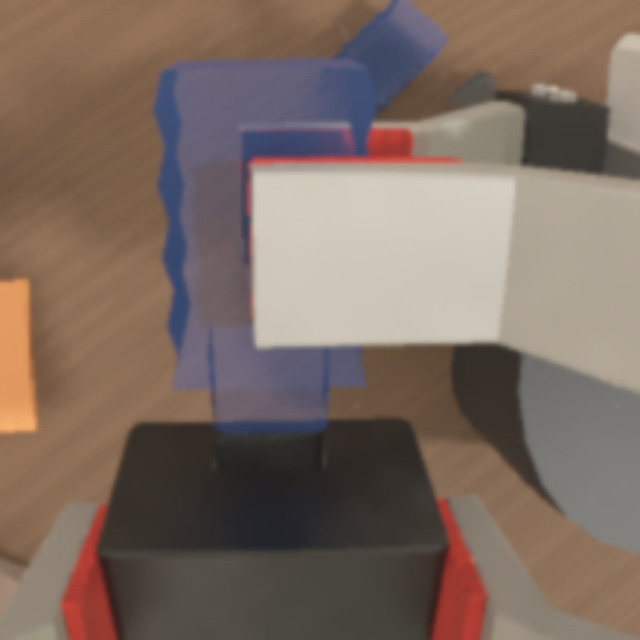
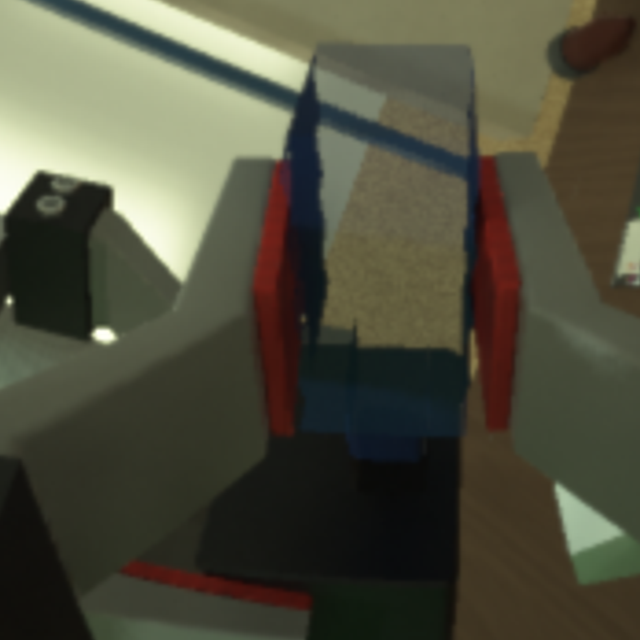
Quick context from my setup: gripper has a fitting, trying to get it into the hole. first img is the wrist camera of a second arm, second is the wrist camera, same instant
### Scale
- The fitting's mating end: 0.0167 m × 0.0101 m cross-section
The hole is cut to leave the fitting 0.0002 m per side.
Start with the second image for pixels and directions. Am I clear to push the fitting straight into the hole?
Yes. It's lined up and straight, so guide it straight in.
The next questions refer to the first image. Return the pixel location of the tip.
[269, 415]
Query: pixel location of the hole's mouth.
[269, 451]
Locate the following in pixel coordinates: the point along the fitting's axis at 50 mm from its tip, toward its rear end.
[264, 70]
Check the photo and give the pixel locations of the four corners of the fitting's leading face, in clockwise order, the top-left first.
[218, 400], [320, 398], [325, 431], [215, 433]
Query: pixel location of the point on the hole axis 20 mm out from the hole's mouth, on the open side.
[267, 334]
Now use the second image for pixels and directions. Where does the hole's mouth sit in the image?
[391, 448]
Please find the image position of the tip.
[390, 418]
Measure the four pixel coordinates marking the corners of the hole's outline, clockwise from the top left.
[359, 406], [430, 408], [426, 495], [347, 492]
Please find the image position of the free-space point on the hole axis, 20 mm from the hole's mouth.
[389, 346]
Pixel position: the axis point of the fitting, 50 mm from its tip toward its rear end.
[387, 93]
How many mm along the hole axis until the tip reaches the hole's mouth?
6.6 mm
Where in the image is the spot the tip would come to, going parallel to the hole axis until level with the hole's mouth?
[390, 449]
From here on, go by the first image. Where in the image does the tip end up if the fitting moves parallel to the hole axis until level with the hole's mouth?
[270, 451]
